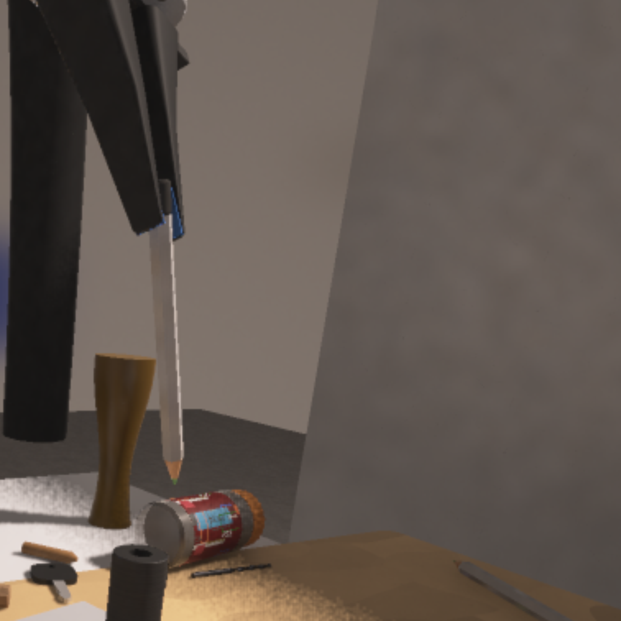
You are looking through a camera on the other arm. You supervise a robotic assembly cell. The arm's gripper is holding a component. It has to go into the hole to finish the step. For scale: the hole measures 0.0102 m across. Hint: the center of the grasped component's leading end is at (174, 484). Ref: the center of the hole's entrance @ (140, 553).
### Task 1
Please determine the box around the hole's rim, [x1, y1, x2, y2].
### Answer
[128, 549, 152, 557]

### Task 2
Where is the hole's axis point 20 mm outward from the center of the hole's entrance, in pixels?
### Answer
(145, 507)

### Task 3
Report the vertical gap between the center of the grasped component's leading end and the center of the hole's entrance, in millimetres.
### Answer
27.8

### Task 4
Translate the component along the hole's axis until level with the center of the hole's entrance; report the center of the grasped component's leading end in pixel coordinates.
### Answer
(167, 545)

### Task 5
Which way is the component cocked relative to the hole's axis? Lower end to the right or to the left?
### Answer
Right

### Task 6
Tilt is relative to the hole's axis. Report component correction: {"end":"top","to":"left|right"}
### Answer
{"end":"top","to":"right"}

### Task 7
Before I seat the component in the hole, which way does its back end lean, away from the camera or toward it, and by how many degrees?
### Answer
Toward the camera, by 12 degrees.

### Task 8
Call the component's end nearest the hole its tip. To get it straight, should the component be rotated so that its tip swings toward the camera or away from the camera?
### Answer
Toward the camera

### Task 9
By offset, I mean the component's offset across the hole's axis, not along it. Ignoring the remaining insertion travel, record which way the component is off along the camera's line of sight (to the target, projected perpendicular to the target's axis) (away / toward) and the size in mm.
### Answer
Away, 15.5 mm

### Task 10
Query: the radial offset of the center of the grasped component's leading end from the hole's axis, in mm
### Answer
19.1
